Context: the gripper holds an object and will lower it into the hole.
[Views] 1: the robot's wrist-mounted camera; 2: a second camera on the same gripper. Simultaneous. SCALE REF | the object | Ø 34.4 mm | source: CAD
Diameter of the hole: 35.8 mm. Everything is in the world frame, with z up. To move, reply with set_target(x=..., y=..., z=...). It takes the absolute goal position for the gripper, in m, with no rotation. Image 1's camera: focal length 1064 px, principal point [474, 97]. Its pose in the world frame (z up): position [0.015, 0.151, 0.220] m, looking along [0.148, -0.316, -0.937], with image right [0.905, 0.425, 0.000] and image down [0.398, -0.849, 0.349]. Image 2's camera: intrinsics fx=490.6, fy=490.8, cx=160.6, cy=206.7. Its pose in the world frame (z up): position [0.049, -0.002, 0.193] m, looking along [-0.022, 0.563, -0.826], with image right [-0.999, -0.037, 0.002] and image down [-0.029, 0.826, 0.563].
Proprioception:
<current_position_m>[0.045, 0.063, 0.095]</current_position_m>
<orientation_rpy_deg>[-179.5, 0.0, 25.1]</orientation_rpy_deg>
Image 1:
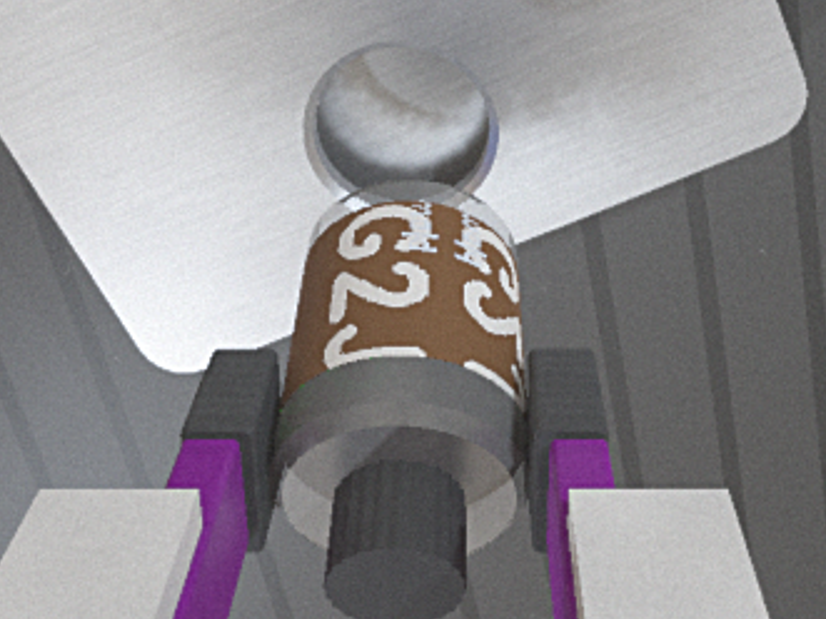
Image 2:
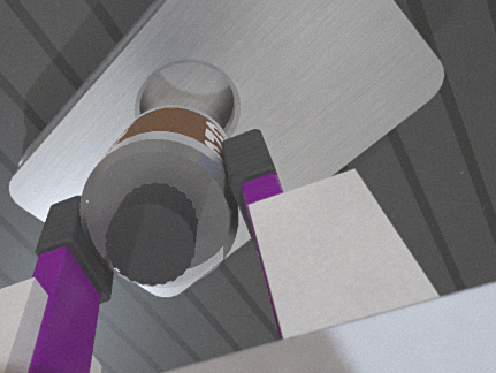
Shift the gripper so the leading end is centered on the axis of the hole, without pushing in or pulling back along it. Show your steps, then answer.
Now at [0.045, 0.063, 0.095]
Move by [-0.006, 0.002, 0.000]
x: 0.045 - 0.006 = 0.039
y: 0.063 + 0.002 = 0.065
z: 0.095 + 0.000 = 0.095
=> set_target(x=0.039, y=0.065, z=0.095)
